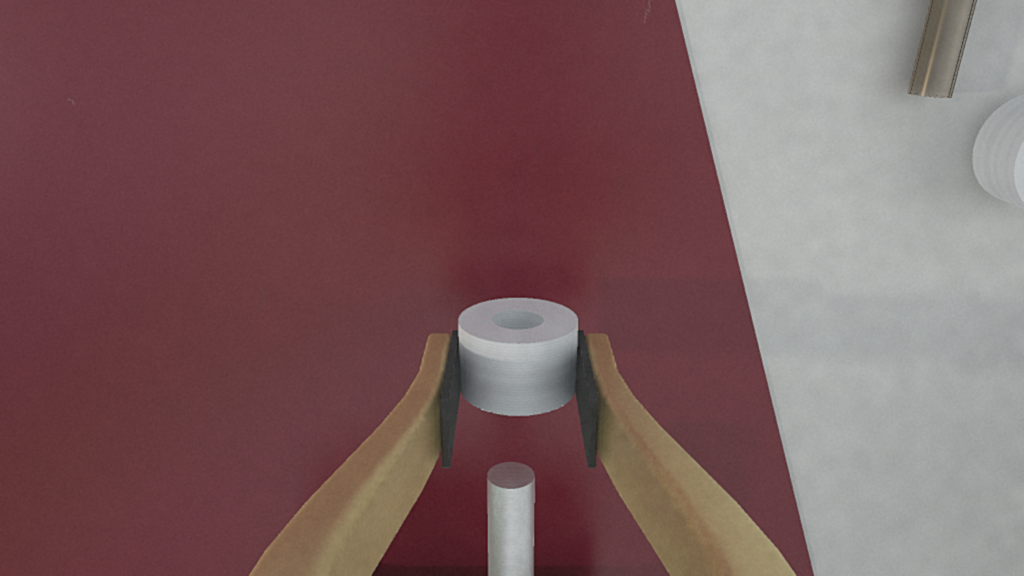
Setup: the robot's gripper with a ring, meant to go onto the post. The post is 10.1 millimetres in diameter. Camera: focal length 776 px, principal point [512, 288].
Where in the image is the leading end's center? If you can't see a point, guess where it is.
[517, 387]
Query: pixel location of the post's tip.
[510, 475]
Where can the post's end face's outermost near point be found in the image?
[510, 488]
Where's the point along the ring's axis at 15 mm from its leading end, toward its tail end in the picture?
[518, 320]
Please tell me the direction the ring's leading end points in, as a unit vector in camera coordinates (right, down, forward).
[0.00, 0.94, 0.34]
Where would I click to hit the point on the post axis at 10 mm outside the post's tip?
[510, 434]
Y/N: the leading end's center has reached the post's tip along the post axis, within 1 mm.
No
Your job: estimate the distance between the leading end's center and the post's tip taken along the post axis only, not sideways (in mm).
19.3 mm
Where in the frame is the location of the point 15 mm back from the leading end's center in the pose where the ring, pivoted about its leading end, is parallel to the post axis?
[518, 320]
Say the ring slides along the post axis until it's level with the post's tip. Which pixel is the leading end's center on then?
[517, 467]
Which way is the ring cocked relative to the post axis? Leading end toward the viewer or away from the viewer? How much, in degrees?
0 deg
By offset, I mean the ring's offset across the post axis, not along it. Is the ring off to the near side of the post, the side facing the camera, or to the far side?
far
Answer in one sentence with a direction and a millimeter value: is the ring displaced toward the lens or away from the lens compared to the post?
It is displaced 2.9 mm away from the lens.
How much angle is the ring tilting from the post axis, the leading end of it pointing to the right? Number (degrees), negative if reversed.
0
